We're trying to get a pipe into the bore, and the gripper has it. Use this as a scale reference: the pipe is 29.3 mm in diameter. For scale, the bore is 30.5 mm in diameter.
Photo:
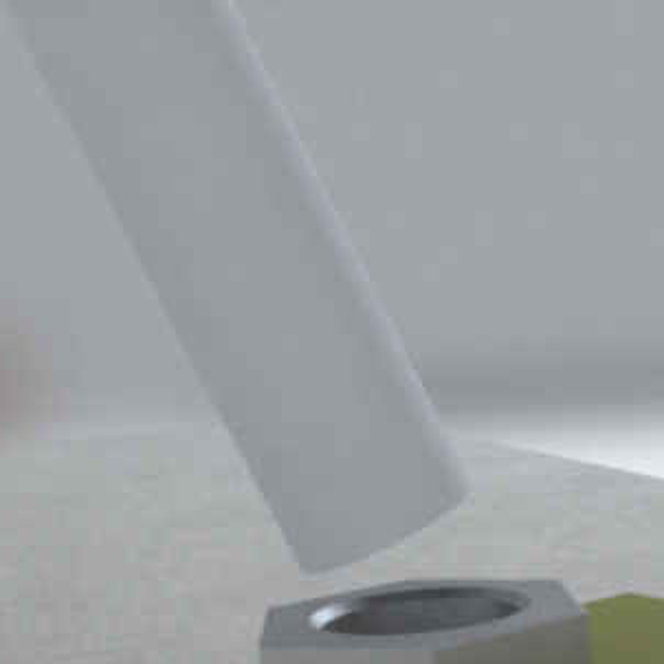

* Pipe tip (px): (386, 527)
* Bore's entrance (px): (421, 609)
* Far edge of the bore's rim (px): (418, 590)
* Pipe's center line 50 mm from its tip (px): (238, 235)
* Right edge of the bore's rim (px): (520, 600)
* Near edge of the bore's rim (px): (423, 630)
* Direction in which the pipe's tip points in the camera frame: [0.41, 0.89, 0.21]
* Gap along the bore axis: 11.8 mm
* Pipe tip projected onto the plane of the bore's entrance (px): (392, 601)

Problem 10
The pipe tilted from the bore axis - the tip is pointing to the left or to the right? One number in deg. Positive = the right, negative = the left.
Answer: 22

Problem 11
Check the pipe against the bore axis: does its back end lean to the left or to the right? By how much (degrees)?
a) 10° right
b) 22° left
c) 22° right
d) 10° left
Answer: b

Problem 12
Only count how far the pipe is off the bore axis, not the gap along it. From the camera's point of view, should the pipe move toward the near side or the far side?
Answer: Toward the near side.

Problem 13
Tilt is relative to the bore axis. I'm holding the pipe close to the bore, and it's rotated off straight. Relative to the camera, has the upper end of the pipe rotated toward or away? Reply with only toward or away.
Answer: toward
